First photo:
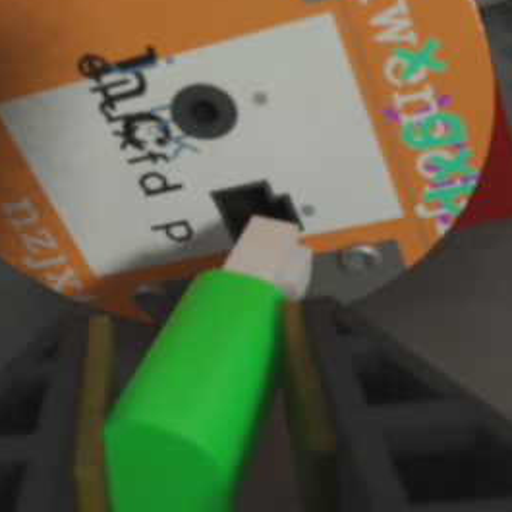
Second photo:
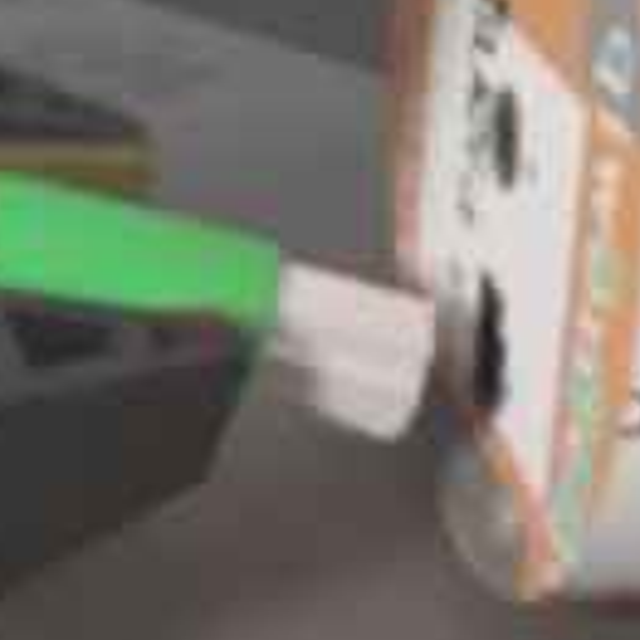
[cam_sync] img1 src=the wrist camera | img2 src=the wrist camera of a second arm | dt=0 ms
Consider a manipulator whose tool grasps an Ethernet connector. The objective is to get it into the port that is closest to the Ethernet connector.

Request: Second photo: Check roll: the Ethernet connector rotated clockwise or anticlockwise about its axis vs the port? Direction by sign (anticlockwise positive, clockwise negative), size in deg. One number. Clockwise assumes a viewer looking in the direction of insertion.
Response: -20.0
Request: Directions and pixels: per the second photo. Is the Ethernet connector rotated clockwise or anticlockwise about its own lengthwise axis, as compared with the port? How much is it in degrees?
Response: 20.0° clockwise
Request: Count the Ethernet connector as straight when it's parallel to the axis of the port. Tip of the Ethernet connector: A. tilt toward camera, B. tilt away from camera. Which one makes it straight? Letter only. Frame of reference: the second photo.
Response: B
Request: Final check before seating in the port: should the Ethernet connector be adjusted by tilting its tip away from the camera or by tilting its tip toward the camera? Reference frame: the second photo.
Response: It should be adjusted by tilting its tip 2.2° away from the camera.
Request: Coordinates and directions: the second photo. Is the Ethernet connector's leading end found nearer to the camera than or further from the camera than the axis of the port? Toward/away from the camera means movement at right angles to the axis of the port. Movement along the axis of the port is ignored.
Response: Nearer
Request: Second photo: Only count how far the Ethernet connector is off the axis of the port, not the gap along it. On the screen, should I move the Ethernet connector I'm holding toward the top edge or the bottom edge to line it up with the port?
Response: top
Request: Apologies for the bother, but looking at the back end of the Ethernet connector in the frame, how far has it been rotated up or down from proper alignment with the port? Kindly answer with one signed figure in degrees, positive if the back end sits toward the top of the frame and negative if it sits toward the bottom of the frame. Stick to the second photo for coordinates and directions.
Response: +16.2°
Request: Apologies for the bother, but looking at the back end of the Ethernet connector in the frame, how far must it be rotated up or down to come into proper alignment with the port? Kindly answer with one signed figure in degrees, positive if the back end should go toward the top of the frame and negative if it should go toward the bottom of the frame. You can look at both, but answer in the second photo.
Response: -16.2°
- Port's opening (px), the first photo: x=254, y=220
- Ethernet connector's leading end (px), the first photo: x=274, y=253
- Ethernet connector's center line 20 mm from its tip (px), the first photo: x=229, y=342
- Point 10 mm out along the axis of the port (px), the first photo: x=248, y=268
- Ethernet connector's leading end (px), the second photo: x=415, y=372
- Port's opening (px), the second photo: x=486, y=350
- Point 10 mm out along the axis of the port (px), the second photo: x=383, y=352
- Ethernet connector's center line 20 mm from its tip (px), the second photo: x=205, y=316
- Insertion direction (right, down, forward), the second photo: [0.99, -0.04, 0.11]
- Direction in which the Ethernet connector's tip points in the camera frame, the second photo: [0.96, 0.24, 0.10]
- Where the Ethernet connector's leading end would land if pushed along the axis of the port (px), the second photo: x=496, y=371
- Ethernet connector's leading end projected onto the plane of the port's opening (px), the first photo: x=277, y=217
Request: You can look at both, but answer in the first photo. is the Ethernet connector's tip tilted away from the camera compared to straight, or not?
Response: yes
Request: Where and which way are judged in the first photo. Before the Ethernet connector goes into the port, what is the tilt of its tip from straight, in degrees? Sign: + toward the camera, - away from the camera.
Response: -9.2°
